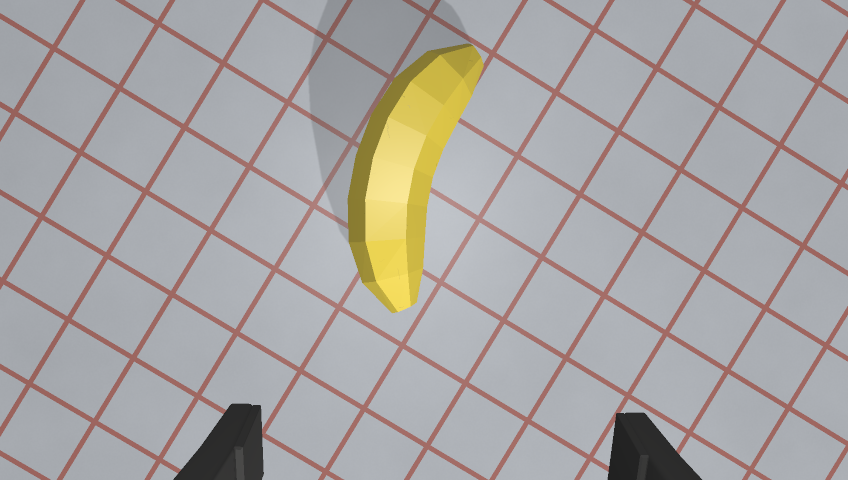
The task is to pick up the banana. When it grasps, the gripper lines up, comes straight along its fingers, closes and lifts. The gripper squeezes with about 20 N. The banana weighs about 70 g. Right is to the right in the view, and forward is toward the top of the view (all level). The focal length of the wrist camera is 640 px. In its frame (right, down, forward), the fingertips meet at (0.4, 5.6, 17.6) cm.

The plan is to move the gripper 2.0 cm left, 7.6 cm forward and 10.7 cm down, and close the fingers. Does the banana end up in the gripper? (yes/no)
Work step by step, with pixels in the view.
Open fingertips: (271, 186) and (490, 193)
Their height above the table: 1.2 cm
Way in: clear.
The fingers overlap it by 2.1 cm from their tips.
Width at the pads: 3.7 cm
Once gripped, the pads press on it about 15° from head-on.
Weight: about 70 g
Center of mass: (404, 169)
The pads can hold that.
Answer: yes

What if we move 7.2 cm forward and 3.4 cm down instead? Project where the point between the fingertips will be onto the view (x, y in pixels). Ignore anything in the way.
(433, 190)

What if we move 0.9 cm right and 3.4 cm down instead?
(461, 408)
